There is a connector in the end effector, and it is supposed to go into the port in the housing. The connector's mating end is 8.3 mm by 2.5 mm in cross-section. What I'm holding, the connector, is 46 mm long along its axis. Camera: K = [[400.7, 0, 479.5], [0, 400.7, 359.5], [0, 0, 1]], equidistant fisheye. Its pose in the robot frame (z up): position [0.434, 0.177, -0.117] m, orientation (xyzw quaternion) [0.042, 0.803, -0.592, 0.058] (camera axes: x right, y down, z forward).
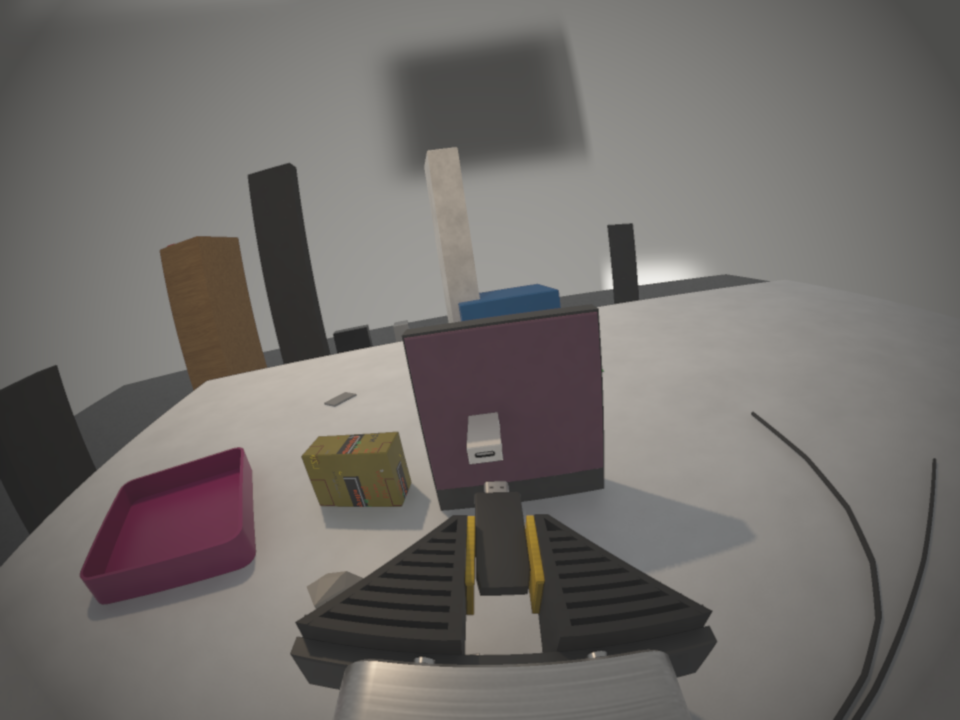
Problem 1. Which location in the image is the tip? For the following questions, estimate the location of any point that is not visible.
[496, 483]
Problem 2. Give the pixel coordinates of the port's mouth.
[484, 454]
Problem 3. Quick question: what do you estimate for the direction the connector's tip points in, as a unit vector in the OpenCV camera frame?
[-0.02, -0.39, 0.92]
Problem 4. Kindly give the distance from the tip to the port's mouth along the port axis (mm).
21.8 mm
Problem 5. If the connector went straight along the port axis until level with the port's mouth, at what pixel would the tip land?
[494, 452]
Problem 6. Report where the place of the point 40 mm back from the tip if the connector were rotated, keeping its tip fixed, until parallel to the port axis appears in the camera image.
[501, 565]
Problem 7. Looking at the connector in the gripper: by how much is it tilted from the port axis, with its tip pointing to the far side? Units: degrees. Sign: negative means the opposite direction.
-6
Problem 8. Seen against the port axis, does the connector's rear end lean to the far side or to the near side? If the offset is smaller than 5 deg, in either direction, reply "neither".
far side
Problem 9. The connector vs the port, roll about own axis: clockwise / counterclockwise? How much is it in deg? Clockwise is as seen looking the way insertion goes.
clockwise, 8 deg
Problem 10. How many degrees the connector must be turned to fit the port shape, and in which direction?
8° counterclockwise
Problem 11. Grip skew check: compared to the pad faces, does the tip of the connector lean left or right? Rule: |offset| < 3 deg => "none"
none
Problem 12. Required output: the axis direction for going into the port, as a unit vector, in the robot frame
[0.00, -1.00, 0.00]
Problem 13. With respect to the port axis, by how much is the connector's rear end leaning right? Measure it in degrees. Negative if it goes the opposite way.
1
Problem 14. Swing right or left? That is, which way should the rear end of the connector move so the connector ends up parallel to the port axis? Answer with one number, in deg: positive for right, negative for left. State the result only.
-1
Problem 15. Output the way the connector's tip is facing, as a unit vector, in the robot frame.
[0.00, -0.99, 0.11]
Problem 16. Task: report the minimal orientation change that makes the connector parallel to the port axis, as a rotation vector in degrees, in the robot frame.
[6, 0, 0]
